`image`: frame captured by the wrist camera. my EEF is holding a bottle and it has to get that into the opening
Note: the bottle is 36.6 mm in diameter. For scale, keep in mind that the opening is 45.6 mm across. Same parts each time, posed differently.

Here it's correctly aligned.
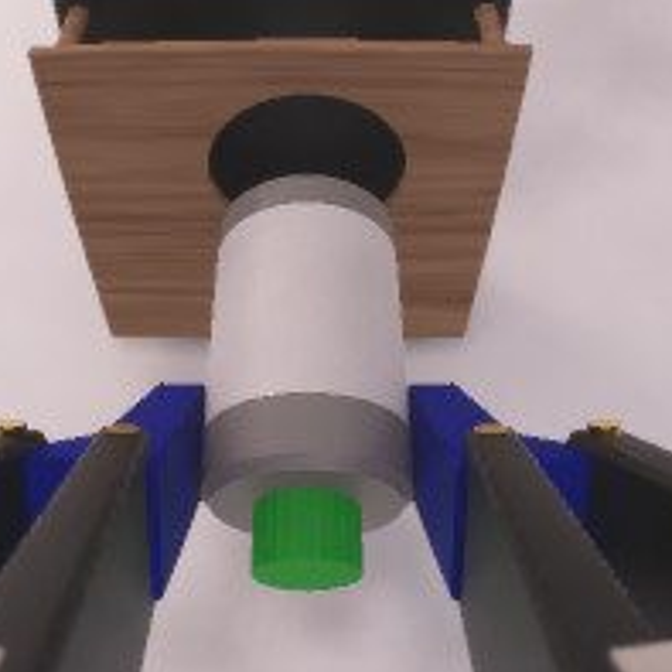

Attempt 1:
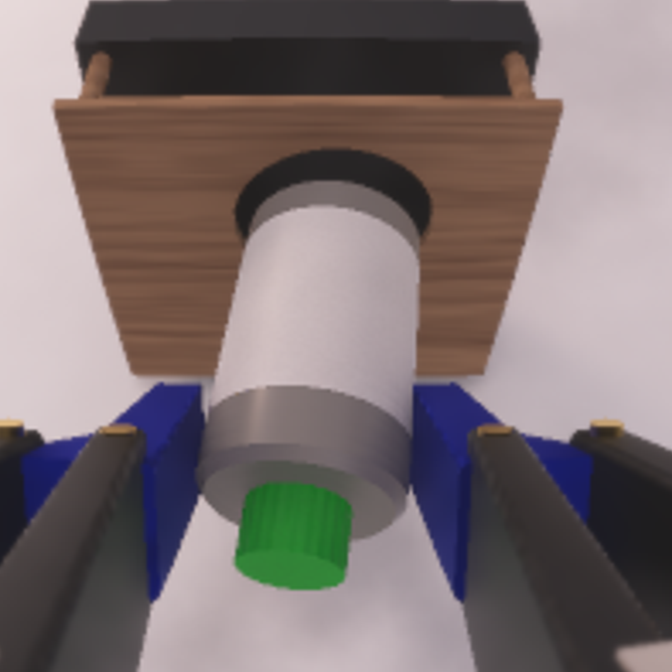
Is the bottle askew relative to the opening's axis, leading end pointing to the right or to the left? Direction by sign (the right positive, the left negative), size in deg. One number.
+7
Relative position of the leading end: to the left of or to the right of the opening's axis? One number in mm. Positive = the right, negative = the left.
0
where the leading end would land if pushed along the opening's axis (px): [334, 206]
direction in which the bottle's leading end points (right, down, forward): [0.12, -0.70, 0.71]

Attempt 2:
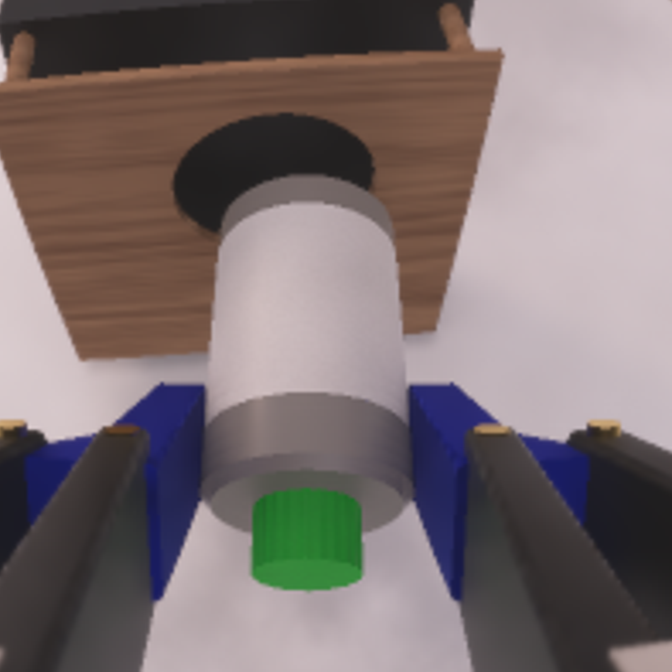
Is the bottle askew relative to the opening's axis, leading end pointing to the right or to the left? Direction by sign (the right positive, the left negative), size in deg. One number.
+6
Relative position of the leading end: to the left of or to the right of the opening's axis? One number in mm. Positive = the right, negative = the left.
+6
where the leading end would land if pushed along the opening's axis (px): [301, 188]
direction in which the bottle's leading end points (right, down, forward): [0.00, -0.74, 0.68]

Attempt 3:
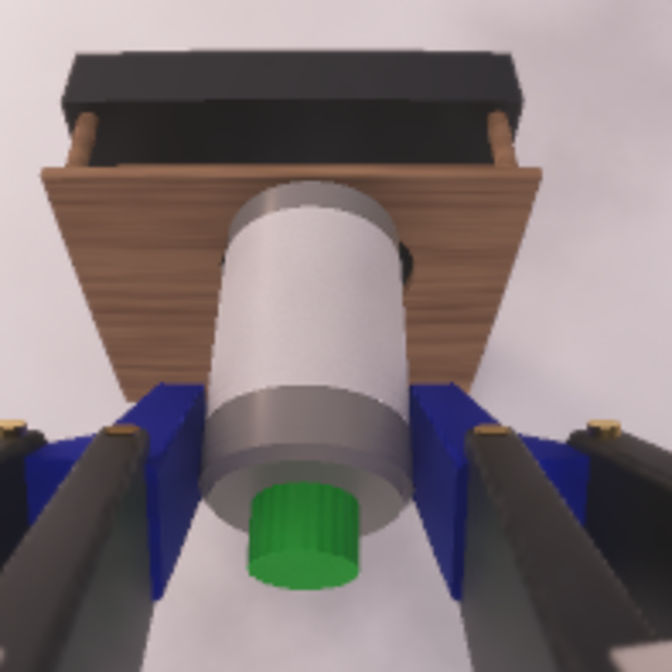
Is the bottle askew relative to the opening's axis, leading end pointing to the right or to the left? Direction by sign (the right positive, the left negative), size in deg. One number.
+1
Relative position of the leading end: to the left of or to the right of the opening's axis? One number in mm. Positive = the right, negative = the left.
-1
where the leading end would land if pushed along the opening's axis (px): [313, 231]
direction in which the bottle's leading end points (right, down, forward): [0.03, -0.69, 0.72]

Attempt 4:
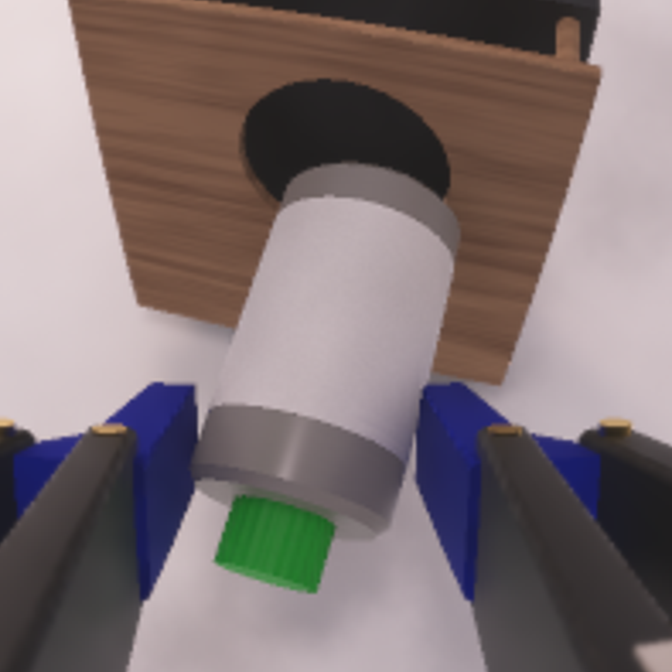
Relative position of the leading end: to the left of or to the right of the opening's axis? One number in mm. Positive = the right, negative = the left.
+9
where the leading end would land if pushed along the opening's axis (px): [381, 185]
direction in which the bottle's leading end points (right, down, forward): [0.27, -0.82, 0.50]
